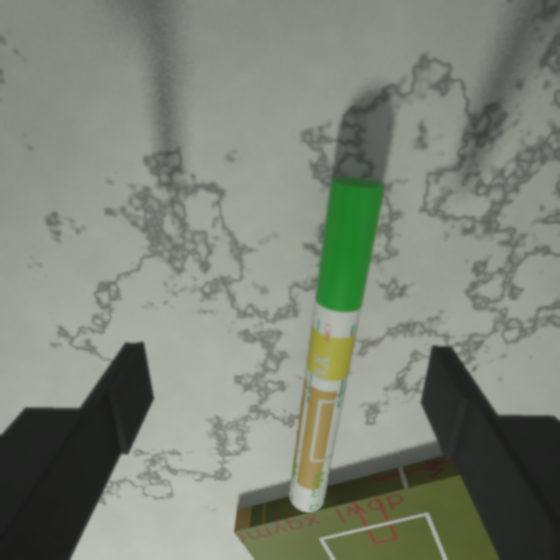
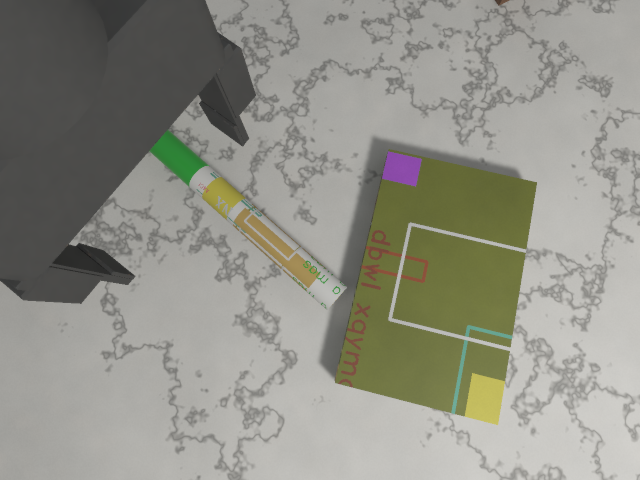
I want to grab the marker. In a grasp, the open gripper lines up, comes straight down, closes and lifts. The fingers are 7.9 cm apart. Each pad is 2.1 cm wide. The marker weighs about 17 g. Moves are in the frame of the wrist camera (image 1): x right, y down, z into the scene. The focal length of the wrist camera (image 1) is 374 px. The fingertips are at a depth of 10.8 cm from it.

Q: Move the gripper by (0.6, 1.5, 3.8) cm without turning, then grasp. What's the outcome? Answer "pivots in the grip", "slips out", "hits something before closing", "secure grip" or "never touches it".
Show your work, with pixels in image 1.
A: Open fingertips: (198, 386) and (401, 389)
Their height above the table: 0.7 cm
Way in: clear.
The fingers overlap it by 0.9 cm from their tips.
Width at the pads: 1.7 cm
Once gripped, the pads press on it head-on.
Weight: about 17 g
Center of mass: (327, 370), 1.0 cm horizontally from the middle of where it's gripped
The pads can hold that.
Answer: secure grip

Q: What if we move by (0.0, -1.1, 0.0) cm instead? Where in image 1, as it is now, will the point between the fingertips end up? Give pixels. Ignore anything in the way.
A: (286, 335)

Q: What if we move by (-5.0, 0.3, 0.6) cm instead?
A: (120, 377)

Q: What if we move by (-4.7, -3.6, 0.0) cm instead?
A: (124, 248)

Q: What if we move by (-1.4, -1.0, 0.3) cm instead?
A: (240, 336)

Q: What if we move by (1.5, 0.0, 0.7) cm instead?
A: (335, 366)

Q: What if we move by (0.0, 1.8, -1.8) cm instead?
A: (288, 464)
